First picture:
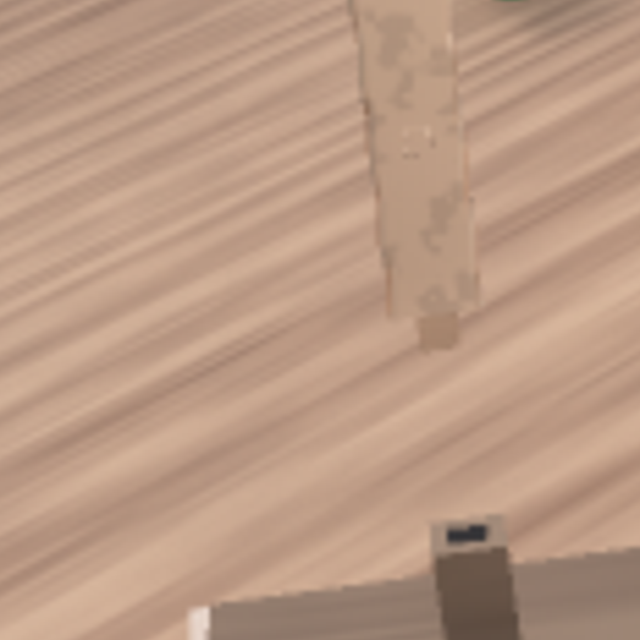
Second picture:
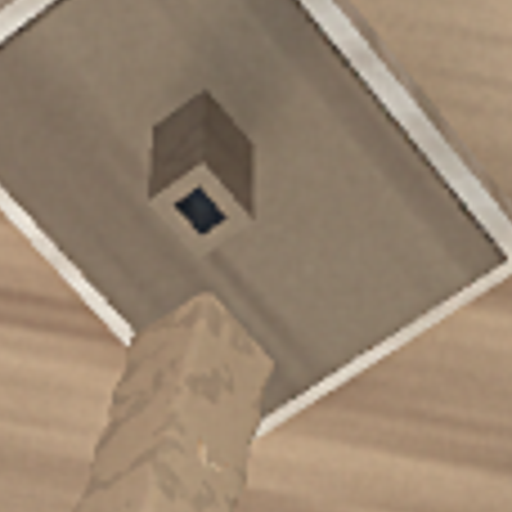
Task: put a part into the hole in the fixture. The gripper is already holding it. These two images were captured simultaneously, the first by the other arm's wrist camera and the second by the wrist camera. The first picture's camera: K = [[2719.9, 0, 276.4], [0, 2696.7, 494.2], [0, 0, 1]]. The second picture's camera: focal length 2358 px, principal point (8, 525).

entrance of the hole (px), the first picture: (467, 534)
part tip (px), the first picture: (440, 345)
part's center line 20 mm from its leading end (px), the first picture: (418, 157)
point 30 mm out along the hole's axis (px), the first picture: (430, 287)
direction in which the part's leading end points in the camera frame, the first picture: [0.13, 0.92, 0.36]
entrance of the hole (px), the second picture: (200, 211)
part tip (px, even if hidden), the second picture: (210, 322)
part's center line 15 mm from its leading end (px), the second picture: (182, 421)
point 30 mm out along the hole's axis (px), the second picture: (194, 367)
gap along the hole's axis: 24 mm
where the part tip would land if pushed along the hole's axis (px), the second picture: (213, 200)
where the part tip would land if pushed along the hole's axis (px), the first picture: (470, 542)
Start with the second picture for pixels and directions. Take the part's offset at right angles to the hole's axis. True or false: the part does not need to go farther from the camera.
False
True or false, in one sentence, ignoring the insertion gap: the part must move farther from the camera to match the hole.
True, it must move farther from the camera.
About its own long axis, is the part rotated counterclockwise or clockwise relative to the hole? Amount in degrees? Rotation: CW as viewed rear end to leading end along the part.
Hard to tell from this view: somewhere between 18° clockwise and 10° counterclockwise. A closer look or another angle would help.
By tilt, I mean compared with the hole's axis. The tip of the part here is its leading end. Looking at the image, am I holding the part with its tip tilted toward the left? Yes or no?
No
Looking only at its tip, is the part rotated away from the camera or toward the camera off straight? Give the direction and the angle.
Toward the camera, 5°
